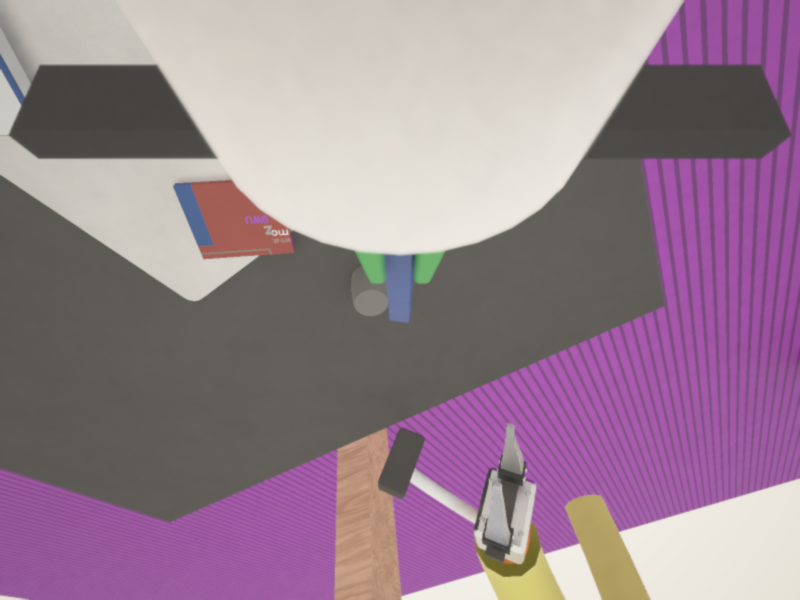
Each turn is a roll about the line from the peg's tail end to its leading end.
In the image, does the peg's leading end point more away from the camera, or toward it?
away
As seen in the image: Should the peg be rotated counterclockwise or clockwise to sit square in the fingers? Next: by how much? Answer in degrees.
counterclockwise, 9°
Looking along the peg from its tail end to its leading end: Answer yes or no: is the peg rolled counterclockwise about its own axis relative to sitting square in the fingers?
no
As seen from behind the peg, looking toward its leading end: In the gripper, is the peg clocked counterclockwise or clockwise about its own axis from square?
clockwise
